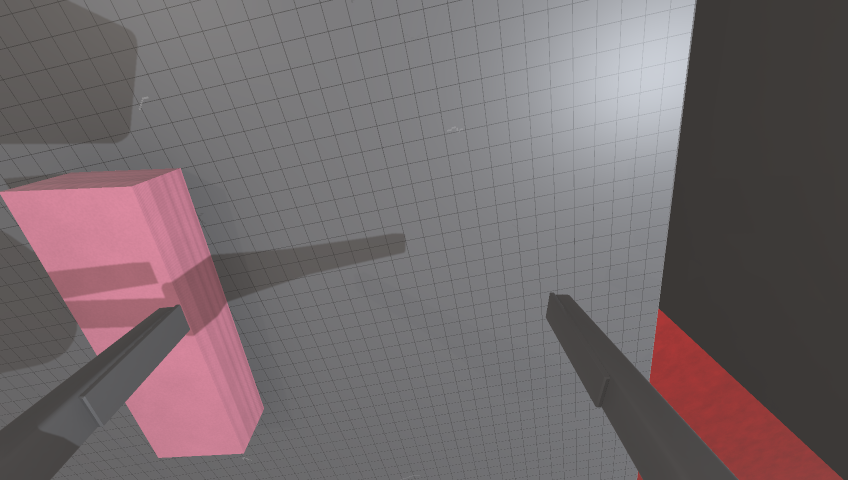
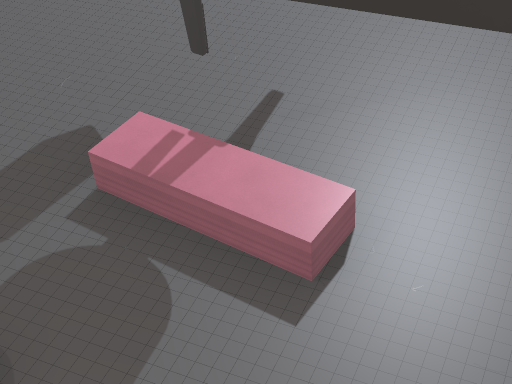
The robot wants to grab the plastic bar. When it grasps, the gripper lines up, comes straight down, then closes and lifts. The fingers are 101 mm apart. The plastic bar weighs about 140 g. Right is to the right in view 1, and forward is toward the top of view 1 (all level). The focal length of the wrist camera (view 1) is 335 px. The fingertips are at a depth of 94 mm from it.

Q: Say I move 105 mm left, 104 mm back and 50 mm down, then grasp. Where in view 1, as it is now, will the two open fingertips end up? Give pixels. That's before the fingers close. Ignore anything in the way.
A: (102, 417) and (291, 410)

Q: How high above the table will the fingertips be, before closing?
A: 8 mm

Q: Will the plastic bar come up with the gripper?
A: Yes
